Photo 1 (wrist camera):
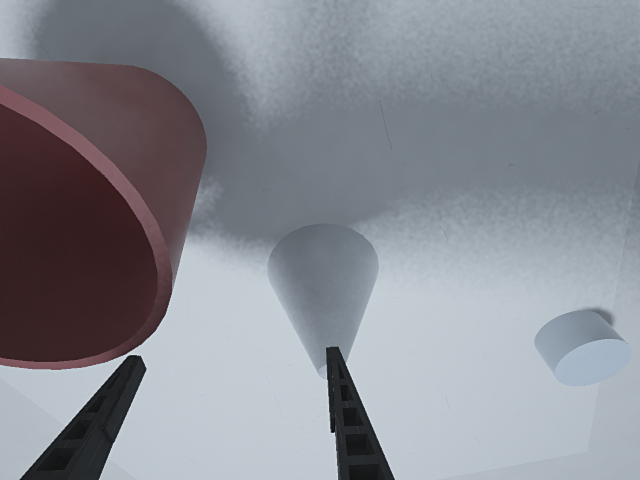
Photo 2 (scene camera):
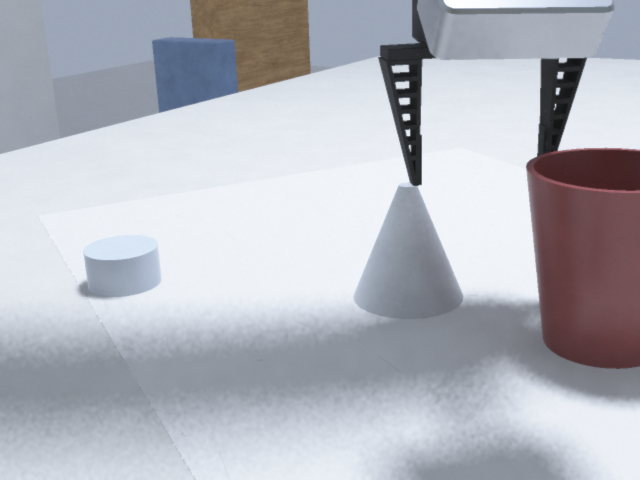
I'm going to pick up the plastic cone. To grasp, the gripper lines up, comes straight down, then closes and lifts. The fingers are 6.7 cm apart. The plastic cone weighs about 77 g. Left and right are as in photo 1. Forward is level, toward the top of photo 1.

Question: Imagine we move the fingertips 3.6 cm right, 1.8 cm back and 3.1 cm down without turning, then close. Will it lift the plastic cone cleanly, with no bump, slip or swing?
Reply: Yes

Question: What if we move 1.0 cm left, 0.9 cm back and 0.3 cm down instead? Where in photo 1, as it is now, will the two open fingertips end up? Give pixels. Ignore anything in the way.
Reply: [127, 371] and [300, 363]

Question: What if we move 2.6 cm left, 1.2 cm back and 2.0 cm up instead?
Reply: [51, 438] and [251, 428]

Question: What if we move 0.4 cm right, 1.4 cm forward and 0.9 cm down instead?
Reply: [153, 314] and [334, 307]

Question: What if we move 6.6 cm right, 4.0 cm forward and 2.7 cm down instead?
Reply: [321, 226] and [497, 220]
